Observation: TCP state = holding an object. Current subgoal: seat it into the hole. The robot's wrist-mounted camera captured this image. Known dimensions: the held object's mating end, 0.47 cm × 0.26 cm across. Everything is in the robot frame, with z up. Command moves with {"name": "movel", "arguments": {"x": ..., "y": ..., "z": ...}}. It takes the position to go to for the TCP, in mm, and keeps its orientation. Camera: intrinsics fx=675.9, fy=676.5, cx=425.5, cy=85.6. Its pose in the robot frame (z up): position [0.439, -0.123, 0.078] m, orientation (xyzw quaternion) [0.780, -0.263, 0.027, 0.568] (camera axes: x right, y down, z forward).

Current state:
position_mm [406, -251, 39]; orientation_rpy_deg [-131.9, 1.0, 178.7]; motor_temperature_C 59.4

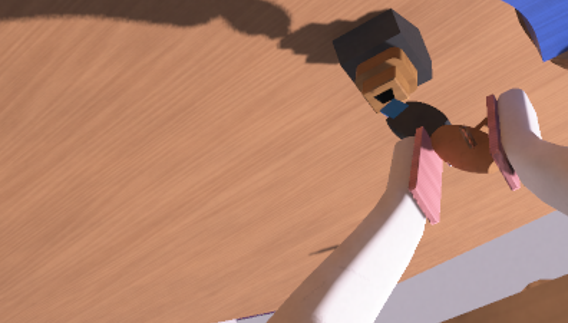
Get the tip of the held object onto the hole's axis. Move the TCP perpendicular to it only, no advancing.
{"name": "movel", "arguments": {"x": 406, "y": -250, "z": 38}}
